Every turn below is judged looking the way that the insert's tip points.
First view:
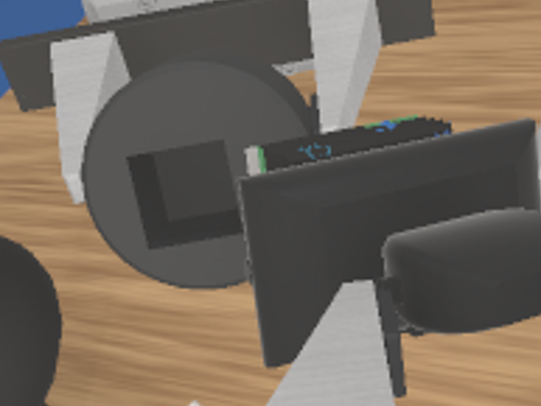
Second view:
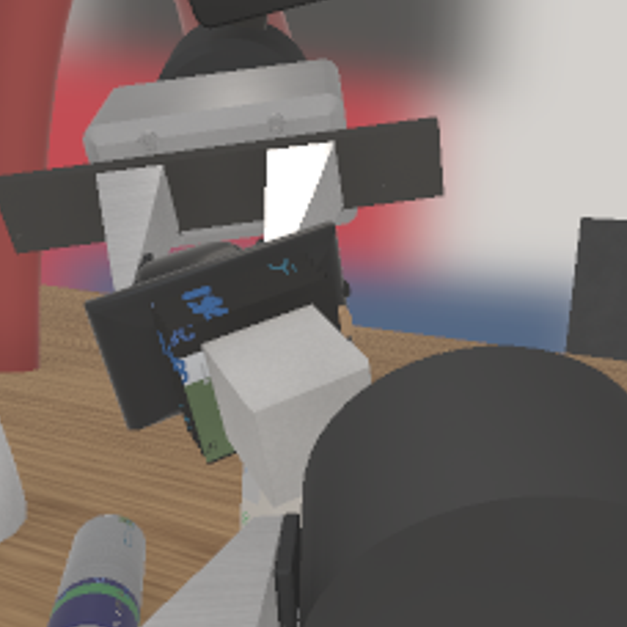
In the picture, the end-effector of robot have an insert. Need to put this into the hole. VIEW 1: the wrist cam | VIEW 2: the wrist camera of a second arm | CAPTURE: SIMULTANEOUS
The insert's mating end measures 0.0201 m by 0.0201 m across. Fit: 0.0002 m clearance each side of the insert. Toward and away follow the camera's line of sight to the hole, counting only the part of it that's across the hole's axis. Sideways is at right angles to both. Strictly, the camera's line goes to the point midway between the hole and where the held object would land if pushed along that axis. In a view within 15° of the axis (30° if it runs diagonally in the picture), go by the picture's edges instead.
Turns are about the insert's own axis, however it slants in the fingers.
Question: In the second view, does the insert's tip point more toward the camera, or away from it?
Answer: toward
